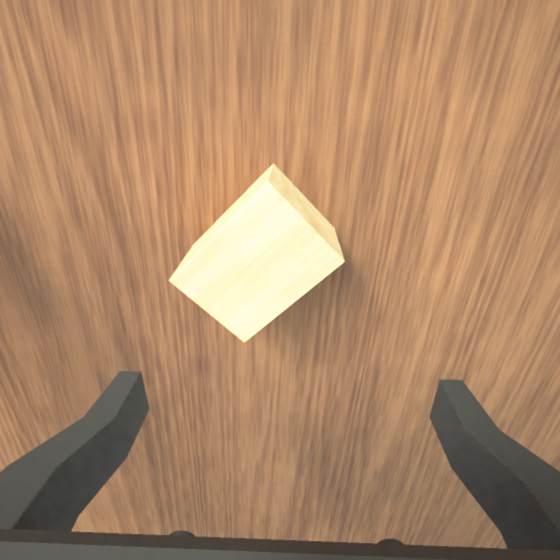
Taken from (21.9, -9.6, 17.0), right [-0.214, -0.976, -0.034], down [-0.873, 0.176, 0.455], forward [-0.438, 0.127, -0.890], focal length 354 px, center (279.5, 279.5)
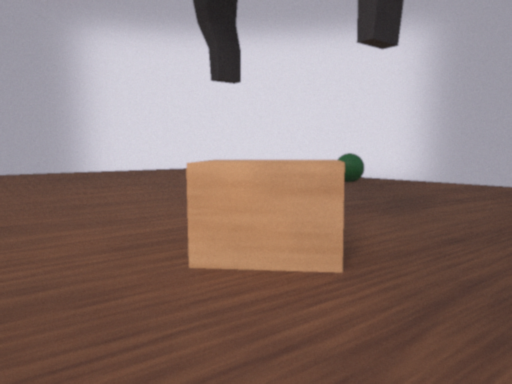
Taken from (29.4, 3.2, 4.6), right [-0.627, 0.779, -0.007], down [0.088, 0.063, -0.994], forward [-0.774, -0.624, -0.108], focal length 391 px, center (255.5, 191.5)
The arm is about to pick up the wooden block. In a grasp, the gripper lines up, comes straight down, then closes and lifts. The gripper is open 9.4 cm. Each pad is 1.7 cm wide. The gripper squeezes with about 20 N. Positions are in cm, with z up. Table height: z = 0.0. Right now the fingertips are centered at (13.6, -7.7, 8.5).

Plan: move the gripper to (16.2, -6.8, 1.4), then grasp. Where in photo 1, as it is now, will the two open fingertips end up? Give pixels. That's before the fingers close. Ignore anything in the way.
(161, 244) and (358, 247)

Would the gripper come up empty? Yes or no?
No

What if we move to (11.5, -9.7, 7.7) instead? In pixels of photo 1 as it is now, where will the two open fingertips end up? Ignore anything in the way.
(225, 408) and (484, 416)

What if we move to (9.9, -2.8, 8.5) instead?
(65, 476) and (304, 485)

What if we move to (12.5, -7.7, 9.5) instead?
(146, 439) and (446, 449)
